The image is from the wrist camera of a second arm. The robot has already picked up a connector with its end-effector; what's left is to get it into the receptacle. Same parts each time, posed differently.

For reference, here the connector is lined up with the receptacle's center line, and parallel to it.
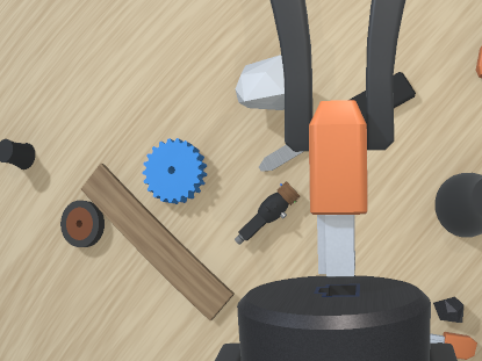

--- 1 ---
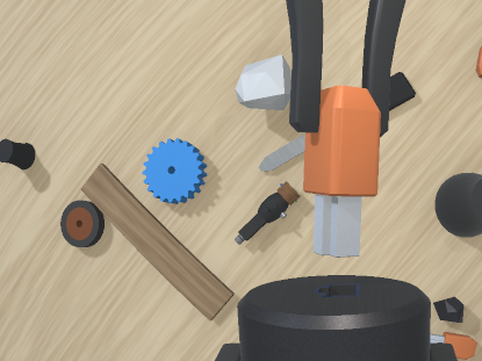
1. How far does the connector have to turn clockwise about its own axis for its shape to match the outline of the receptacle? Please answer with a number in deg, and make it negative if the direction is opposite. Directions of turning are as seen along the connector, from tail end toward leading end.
+31
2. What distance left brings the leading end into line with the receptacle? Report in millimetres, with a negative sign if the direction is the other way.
-1.1
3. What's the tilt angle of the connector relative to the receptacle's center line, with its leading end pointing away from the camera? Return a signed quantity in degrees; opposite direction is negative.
+1
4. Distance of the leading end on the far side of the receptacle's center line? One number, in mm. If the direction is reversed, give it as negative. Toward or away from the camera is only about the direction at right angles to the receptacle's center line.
+4.1
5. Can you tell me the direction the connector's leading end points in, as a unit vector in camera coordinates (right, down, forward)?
[-0.04, 1.00, 0.08]

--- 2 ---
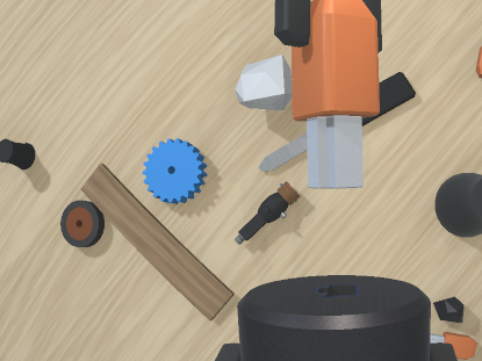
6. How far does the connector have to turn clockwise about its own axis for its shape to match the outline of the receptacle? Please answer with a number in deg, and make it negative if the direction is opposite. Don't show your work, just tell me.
+32
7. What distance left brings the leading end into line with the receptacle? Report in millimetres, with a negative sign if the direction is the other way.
-0.9
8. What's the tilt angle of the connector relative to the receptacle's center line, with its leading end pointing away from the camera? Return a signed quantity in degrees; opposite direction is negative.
+2
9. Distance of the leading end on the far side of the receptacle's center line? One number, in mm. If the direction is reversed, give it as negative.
-13.5
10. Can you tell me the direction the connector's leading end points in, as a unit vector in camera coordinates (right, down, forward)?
[0.02, 0.99, 0.10]

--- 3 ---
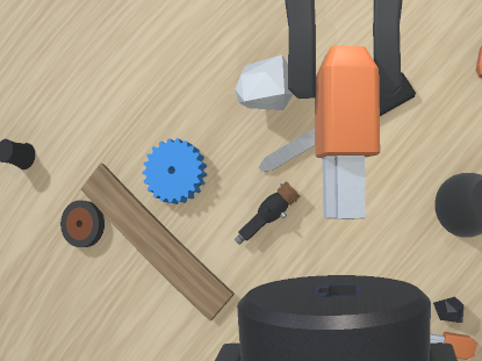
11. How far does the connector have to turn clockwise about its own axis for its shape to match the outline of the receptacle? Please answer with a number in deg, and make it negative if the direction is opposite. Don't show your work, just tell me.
+14
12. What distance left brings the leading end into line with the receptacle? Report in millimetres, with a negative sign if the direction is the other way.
+1.6
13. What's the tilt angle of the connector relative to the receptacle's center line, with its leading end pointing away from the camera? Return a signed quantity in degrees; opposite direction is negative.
0
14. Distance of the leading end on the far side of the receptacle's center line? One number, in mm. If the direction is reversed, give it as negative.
+1.0
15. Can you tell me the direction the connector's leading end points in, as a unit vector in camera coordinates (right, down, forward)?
[0.01, 1.00, 0.06]

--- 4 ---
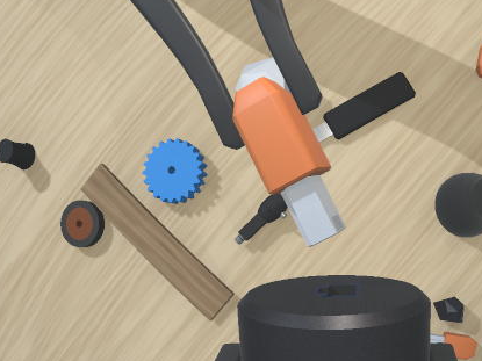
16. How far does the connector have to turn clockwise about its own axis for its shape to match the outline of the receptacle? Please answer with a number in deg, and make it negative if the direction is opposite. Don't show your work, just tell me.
-9
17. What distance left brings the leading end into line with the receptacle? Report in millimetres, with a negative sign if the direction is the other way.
-2.6
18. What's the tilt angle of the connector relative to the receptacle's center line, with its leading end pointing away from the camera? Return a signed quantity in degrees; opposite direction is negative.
-4
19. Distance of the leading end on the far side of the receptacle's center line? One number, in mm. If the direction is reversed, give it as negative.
-0.7
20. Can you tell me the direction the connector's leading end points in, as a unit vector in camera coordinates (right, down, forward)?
[0.45, 0.89, 0.02]

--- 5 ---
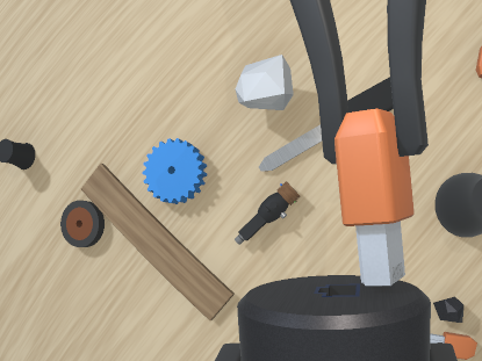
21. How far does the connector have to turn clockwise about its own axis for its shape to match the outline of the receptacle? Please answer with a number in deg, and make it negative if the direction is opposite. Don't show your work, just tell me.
-22
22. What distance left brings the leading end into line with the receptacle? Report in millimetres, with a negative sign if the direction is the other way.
+10.9
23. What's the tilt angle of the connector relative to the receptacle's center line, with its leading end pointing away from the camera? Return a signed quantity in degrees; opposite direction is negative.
0
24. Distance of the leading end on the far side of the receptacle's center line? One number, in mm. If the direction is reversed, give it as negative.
-0.5
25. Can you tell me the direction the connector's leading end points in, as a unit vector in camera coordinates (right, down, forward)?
[0.10, 0.99, 0.06]

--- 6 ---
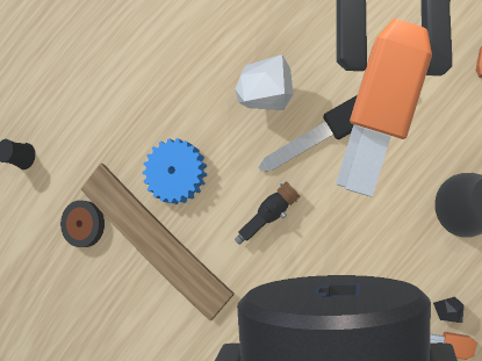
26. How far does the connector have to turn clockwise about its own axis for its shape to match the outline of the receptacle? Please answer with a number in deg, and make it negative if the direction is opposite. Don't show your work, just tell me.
+4
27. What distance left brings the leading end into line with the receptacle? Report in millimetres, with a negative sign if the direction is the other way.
+4.3
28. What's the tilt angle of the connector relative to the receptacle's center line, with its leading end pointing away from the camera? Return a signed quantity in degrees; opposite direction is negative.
+7
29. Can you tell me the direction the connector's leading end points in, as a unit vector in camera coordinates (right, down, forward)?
[-0.29, 0.94, 0.17]

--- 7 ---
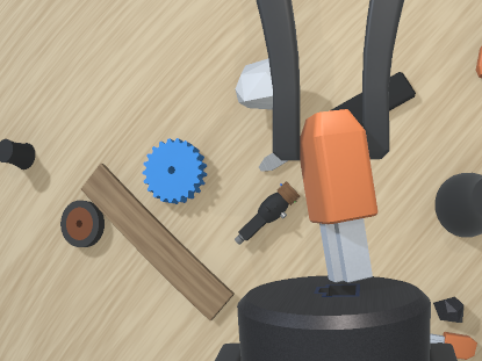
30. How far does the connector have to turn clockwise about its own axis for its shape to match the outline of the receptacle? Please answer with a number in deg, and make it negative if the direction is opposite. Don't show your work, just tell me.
+22
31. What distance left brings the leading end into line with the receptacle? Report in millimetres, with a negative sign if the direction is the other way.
+2.6
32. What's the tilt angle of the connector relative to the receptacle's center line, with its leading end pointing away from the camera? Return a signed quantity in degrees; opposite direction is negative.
0
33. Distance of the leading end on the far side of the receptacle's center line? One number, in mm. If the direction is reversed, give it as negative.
+3.0
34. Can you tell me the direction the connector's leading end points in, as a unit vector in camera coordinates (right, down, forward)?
[0.15, 0.99, 0.07]
